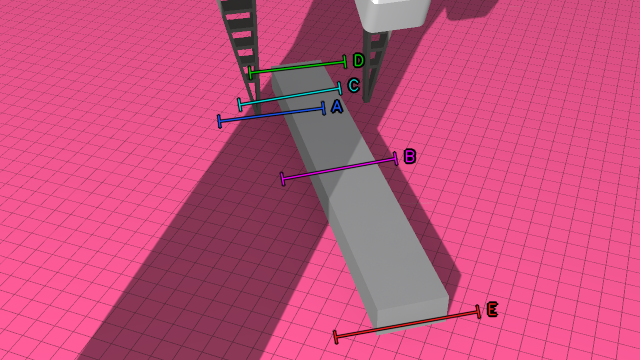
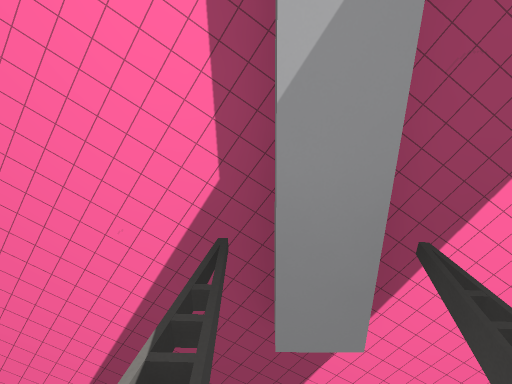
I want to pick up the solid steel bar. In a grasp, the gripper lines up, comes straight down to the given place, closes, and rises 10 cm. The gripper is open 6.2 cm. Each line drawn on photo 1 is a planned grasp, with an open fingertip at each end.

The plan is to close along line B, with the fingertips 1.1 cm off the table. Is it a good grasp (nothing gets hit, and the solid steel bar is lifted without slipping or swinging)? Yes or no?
Yes
